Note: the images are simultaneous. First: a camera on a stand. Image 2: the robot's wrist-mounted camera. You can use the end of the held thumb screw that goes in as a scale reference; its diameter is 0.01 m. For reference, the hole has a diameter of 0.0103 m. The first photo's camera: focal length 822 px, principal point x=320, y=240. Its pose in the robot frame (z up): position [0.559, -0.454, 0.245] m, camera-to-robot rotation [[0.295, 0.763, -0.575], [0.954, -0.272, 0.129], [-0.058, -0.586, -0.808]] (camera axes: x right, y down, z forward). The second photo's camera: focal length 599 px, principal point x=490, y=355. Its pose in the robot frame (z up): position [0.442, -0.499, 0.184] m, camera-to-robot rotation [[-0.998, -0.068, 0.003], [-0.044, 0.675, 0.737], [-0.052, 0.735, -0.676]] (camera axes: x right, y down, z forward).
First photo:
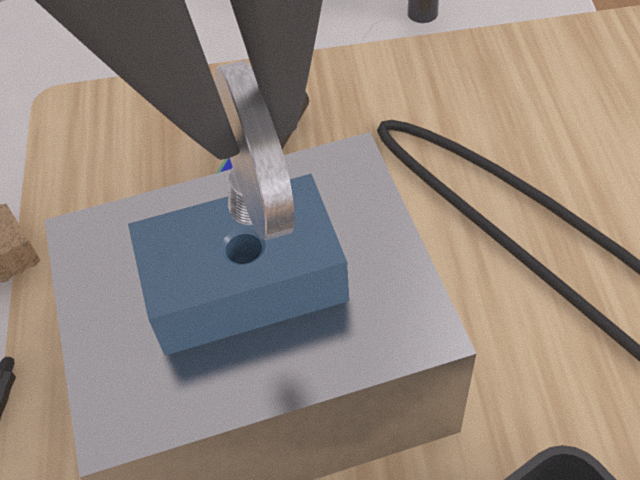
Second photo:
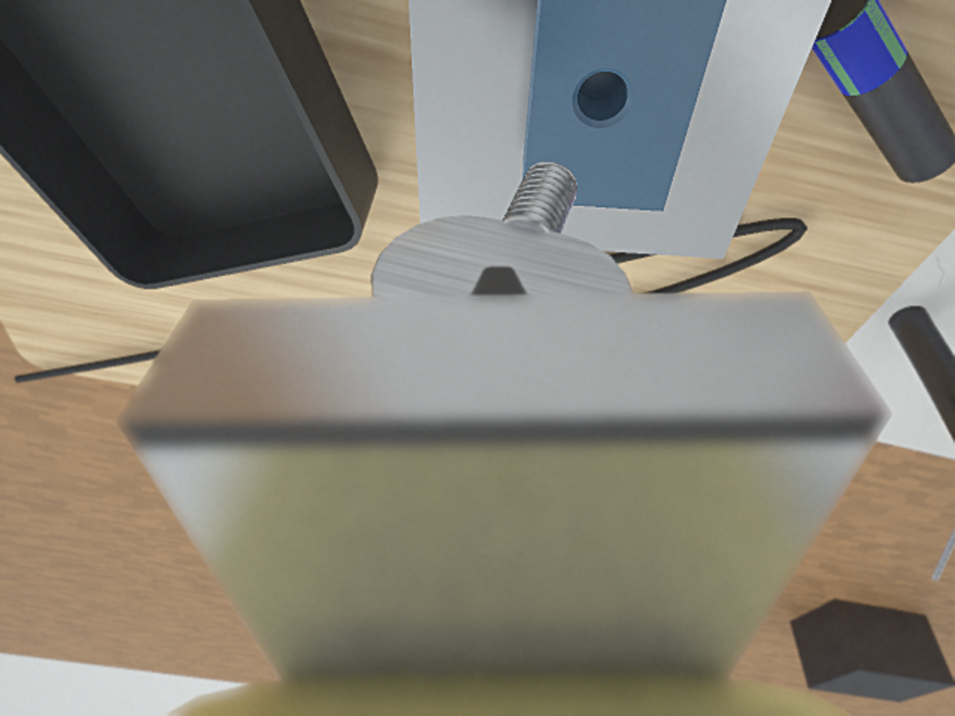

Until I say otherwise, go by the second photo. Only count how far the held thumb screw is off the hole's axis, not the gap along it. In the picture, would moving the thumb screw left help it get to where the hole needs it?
No
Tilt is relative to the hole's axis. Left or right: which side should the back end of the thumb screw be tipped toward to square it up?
Right
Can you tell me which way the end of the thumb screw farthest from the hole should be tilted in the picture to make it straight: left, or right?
Right
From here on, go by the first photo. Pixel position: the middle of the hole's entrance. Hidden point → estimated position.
x=243, y=246
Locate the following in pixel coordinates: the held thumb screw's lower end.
x=248, y=207
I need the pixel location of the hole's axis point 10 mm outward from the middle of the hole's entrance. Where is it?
x=238, y=224
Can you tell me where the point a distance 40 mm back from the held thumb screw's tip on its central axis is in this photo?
x=254, y=122
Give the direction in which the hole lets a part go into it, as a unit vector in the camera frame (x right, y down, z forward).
[0.06, 0.59, 0.81]
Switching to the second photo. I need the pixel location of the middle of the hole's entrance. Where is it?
x=602, y=99
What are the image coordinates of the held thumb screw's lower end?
x=550, y=184
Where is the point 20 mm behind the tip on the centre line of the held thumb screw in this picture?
x=517, y=259
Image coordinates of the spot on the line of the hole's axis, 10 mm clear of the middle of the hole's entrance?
x=606, y=122
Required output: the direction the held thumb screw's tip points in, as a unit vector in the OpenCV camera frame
[0.32, -0.75, 0.58]
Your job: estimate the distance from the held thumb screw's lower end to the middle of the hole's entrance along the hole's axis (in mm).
29.4 mm
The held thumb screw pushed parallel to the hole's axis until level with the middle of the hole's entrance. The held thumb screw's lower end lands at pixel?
x=548, y=108
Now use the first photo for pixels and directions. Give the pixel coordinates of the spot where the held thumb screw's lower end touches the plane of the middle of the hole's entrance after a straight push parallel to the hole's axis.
x=262, y=274
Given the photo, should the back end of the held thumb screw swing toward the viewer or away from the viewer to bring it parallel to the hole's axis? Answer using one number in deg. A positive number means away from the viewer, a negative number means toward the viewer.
15
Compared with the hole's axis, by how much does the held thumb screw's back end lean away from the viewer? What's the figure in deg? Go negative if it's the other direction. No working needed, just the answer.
-15
